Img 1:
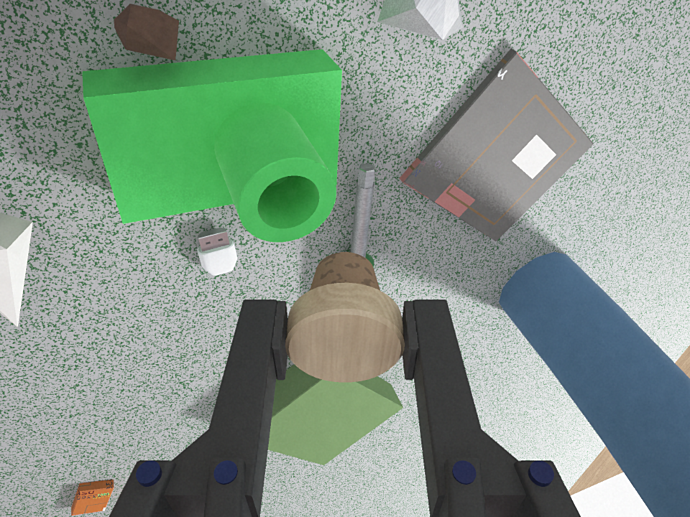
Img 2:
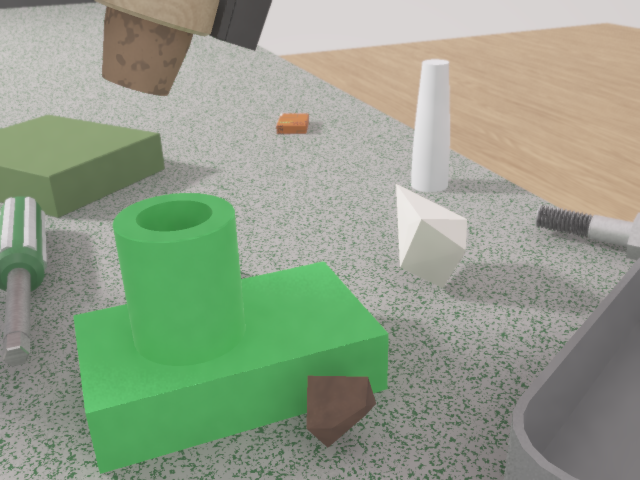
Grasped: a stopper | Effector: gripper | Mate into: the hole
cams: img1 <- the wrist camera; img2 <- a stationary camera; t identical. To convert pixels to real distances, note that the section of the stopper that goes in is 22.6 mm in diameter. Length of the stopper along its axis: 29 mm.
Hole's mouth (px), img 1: (289, 203)
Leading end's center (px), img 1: (344, 273)
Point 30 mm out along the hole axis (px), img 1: (317, 257)
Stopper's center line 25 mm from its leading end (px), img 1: (344, 339)
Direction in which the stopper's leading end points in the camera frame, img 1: [0.00, -0.68, 0.73]
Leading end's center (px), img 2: (135, 85)
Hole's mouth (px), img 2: (174, 215)
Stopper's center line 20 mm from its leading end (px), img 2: (153, 11)
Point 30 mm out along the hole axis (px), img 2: (161, 117)
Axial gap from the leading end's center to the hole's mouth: 39.8 mm
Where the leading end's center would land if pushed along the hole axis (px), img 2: (155, 218)
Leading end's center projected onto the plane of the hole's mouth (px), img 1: (304, 200)
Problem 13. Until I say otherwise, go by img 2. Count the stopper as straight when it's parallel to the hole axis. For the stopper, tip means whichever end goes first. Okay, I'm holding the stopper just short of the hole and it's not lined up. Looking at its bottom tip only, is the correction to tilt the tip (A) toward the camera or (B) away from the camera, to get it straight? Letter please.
B
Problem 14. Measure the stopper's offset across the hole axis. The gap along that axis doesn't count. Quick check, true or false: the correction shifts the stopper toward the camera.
False
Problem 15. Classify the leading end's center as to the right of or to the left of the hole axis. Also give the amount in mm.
Left, 5.6 mm
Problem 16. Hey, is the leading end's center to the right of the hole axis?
No
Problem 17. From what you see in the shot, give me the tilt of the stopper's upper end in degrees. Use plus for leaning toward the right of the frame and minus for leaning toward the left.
21°
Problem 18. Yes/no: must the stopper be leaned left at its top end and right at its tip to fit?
yes
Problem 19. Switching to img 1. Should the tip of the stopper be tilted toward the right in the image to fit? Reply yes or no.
no
